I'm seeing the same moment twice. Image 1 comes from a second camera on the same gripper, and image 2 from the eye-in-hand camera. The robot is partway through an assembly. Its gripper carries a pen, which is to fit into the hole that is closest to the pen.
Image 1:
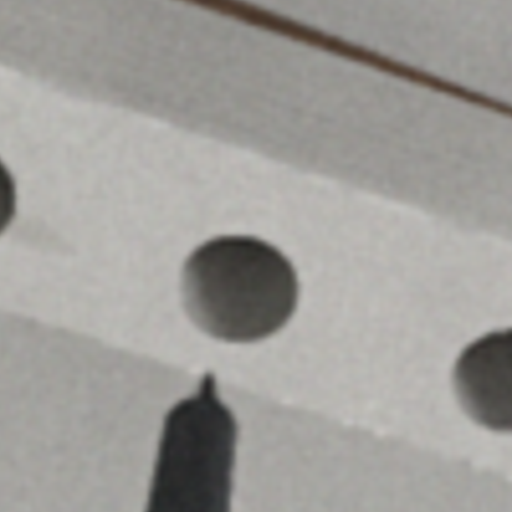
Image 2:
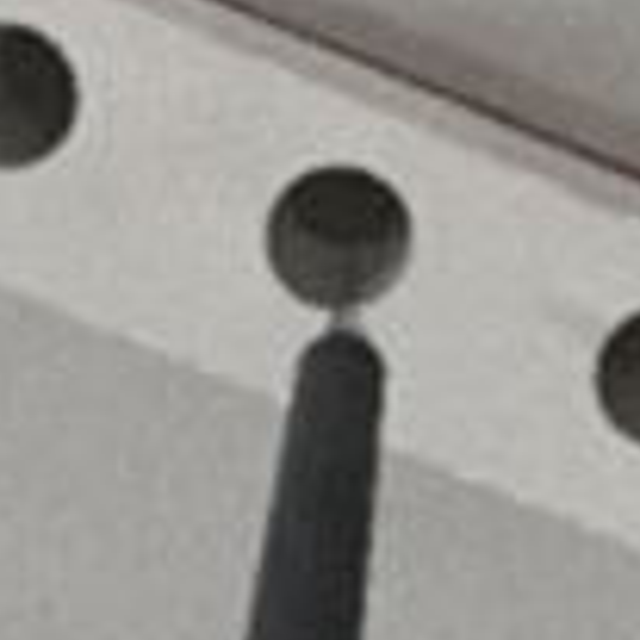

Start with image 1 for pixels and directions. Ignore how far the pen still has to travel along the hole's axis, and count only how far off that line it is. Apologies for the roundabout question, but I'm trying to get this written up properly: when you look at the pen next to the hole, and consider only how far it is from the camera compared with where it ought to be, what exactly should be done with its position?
Move it farther from the camera

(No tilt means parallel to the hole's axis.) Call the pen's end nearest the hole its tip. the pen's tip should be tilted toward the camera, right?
yes

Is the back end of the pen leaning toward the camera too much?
Yes
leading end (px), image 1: x=209, y=374
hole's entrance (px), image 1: x=237, y=289
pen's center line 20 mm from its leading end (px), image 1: x=199, y=439
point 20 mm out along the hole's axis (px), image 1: x=227, y=372
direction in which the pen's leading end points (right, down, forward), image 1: [0.00, -0.19, 0.98]
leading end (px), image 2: x=352, y=294
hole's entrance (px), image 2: x=339, y=238
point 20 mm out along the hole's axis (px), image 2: x=333, y=273
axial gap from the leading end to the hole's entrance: 23 mm
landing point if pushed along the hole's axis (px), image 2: x=356, y=252
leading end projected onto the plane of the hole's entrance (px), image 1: x=222, y=279
